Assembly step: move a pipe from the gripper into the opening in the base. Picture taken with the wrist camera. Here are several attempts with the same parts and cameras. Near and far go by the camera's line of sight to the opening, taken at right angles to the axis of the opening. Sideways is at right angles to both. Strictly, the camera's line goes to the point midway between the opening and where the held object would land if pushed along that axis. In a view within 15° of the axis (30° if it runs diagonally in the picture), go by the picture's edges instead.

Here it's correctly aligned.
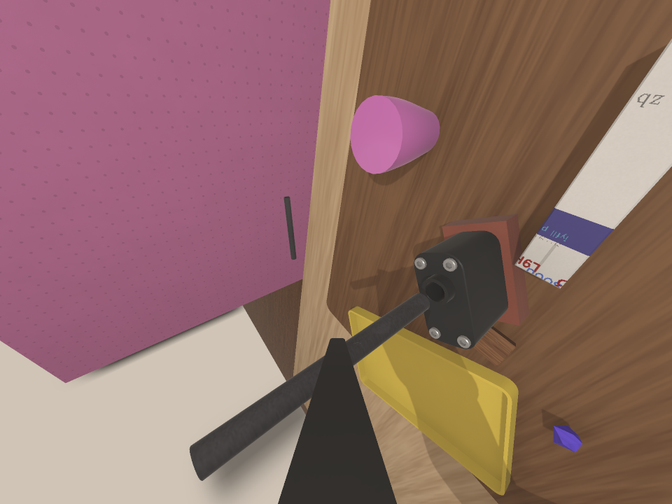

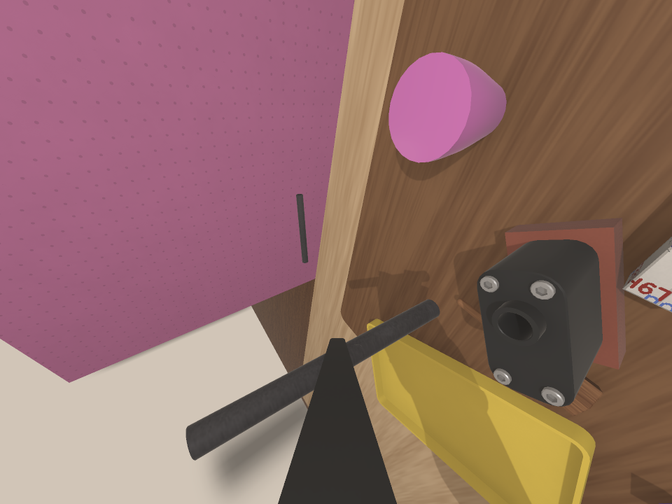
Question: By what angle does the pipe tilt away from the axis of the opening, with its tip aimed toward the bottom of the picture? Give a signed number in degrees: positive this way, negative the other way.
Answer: 4
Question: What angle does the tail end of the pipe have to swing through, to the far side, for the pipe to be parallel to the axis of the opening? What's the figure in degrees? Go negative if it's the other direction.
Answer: -2
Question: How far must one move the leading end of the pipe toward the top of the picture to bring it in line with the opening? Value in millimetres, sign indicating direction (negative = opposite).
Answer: -22.7

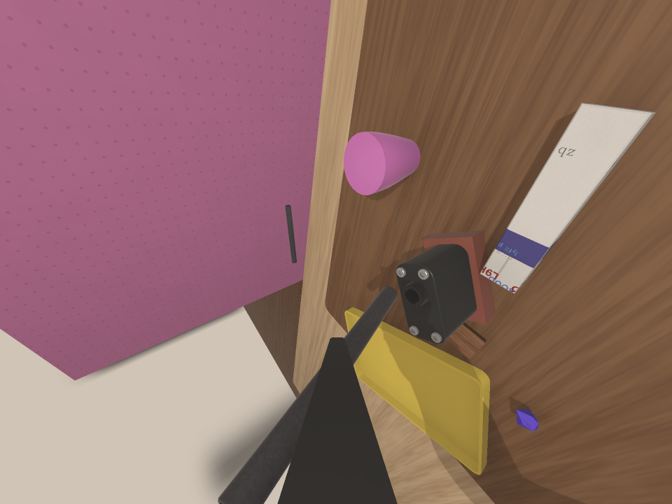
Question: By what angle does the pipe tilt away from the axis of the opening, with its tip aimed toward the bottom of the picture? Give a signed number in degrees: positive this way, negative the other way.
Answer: -14
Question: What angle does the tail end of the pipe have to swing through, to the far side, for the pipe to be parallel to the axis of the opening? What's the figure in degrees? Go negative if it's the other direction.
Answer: 16
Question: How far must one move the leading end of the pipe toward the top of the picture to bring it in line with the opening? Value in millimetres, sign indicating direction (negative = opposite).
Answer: -7.5

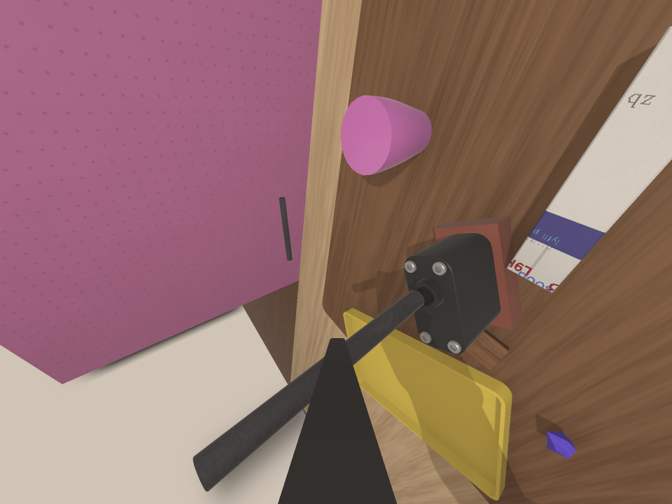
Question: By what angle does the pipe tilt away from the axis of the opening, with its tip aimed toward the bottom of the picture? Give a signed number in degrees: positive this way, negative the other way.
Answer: -3
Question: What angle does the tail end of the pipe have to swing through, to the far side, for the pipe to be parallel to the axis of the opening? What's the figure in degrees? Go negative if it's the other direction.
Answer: 2
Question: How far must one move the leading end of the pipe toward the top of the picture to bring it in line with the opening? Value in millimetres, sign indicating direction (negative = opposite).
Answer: -1.3

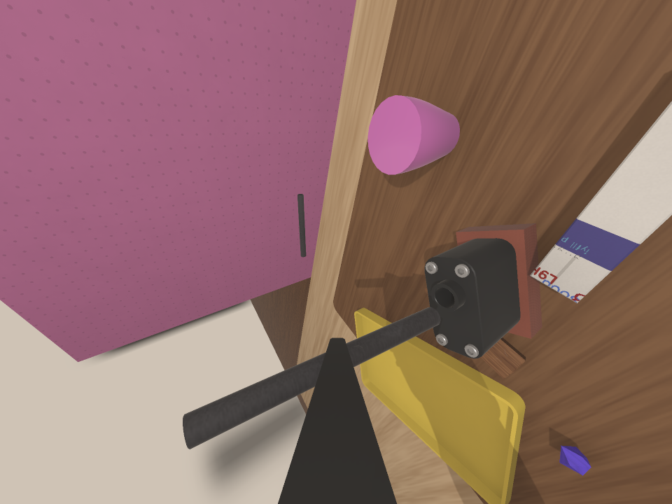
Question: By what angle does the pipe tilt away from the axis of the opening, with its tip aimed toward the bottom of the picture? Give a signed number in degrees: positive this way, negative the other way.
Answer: 5
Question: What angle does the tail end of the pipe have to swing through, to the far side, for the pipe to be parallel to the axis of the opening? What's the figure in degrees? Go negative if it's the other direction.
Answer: 0
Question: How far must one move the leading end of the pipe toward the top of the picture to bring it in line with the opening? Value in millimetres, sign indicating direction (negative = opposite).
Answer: 4.0

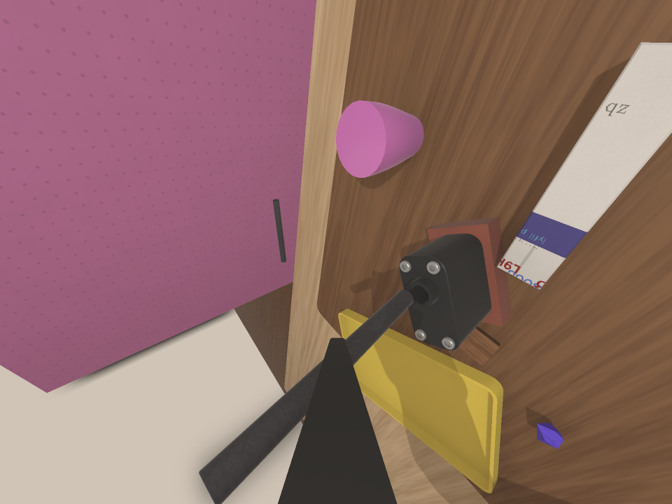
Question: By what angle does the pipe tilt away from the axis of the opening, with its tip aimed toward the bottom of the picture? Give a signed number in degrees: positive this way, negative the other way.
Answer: -6
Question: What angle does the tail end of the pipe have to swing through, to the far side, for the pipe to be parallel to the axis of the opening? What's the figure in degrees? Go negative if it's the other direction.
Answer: 7
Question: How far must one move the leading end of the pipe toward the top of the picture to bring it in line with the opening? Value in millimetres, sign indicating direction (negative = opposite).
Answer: -2.7

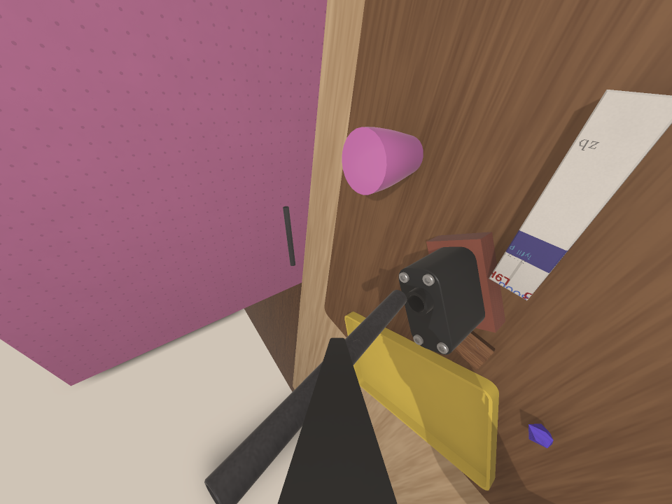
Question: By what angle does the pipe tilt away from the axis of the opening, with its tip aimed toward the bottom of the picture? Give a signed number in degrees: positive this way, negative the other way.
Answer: -9
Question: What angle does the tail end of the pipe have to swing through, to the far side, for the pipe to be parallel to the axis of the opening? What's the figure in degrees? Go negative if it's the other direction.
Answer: 12
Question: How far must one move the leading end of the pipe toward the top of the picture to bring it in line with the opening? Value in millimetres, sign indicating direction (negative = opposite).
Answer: -7.3

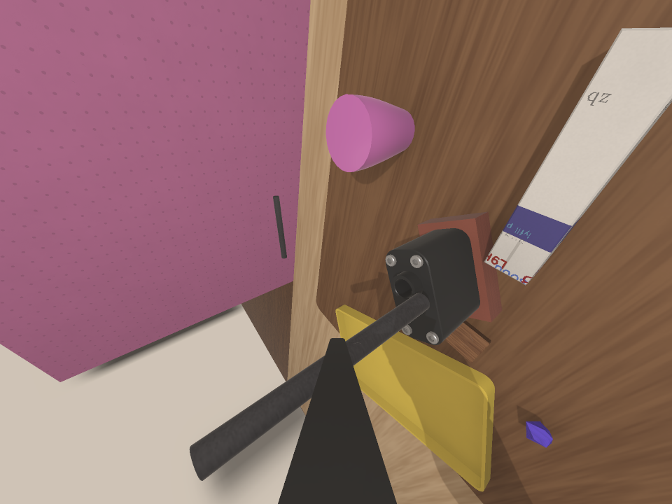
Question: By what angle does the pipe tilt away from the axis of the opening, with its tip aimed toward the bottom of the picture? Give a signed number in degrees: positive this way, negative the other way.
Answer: 0
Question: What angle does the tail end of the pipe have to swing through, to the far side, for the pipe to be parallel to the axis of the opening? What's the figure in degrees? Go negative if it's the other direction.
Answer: 0
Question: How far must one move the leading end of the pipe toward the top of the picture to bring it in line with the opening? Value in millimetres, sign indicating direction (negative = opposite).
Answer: 9.5
